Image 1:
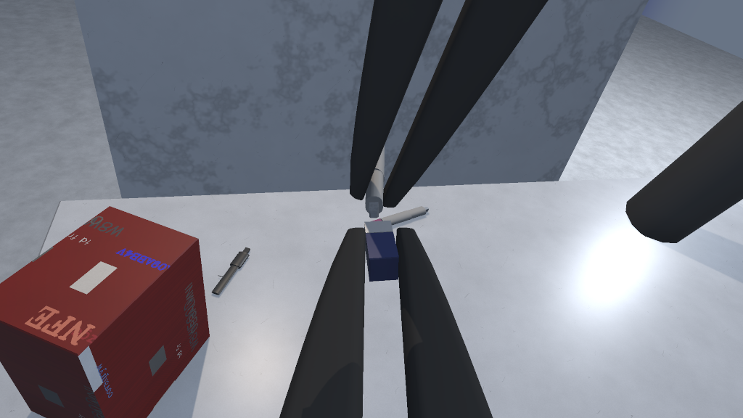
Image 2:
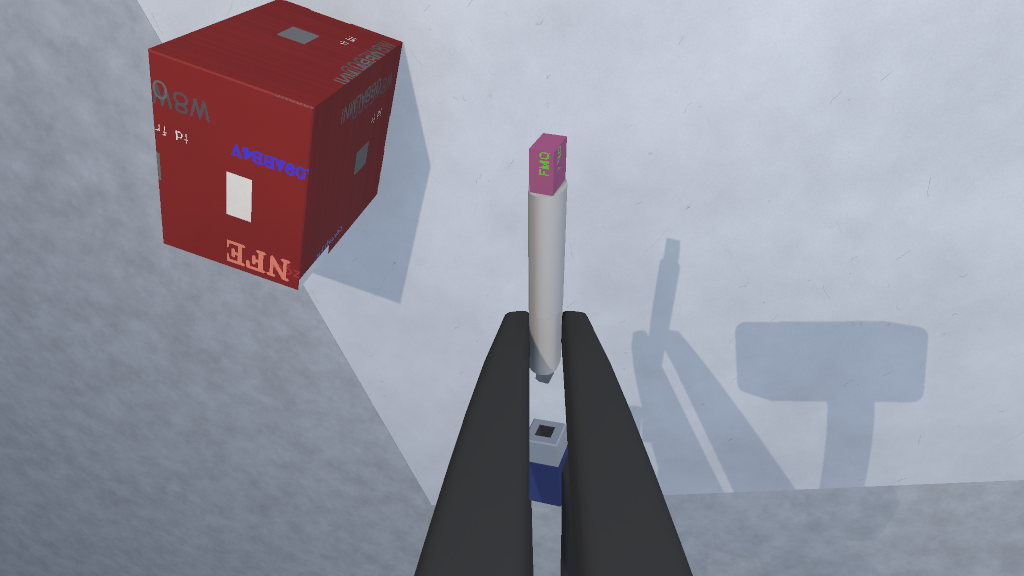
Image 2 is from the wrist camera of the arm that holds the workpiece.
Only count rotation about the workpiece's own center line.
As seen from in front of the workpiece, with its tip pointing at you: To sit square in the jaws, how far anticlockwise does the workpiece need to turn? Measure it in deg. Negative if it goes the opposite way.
-21
